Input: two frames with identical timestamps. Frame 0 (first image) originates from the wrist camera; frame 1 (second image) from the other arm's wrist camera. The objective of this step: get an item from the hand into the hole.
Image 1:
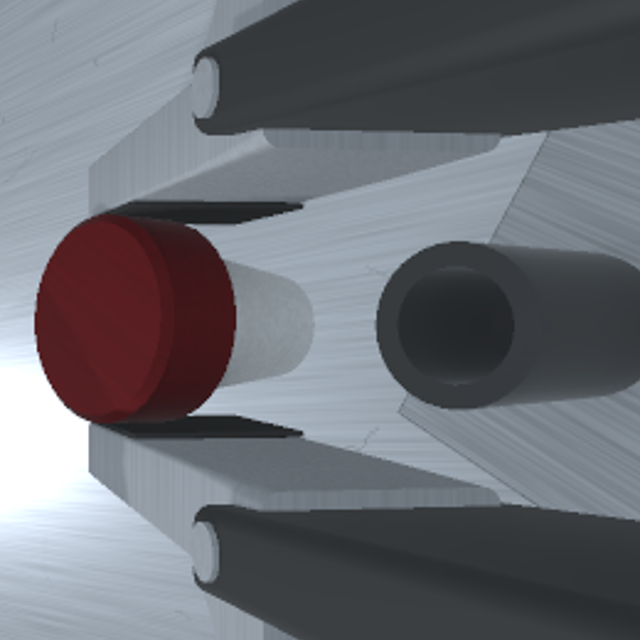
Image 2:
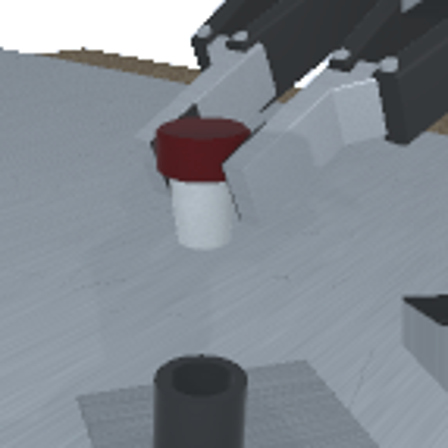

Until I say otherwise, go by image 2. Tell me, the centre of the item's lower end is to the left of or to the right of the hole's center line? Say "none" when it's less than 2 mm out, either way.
none

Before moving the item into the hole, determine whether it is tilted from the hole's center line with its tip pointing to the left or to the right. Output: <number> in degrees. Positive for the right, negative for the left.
+3

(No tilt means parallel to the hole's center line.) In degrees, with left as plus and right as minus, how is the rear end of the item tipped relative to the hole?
+3°

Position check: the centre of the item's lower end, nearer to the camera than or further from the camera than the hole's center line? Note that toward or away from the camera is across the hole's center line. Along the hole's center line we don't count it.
nearer

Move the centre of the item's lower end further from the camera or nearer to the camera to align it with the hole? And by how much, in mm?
0.8 mm further
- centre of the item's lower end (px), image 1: x=271, y=325
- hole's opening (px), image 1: x=453, y=325
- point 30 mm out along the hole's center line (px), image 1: x=334, y=326
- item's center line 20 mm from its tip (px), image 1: x=160, y=321
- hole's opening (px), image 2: x=201, y=378
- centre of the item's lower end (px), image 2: x=204, y=239
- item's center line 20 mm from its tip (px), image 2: x=203, y=167
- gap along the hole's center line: 42.0 mm
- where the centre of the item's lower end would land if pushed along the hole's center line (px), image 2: x=198, y=379
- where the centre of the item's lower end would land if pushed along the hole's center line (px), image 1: x=445, y=324

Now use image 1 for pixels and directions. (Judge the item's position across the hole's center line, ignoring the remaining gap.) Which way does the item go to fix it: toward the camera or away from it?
Toward the camera, 1.1 mm.

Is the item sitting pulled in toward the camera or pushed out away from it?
Pushed out away from the camera, 1.1 mm.
